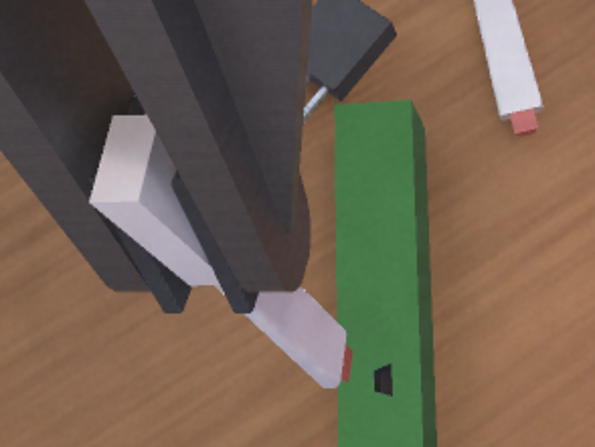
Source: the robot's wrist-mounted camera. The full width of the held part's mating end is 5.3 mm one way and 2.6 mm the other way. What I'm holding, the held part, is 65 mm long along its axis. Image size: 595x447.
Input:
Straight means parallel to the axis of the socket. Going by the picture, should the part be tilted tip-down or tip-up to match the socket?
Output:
tip-up
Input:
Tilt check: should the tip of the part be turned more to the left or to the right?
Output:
left
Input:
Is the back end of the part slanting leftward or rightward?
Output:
It slants leftward.
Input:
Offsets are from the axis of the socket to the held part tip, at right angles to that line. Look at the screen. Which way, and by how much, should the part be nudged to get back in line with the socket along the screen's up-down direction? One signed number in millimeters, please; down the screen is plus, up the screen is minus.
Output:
-1.4 mm
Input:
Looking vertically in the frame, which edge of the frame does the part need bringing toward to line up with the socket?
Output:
The top edge
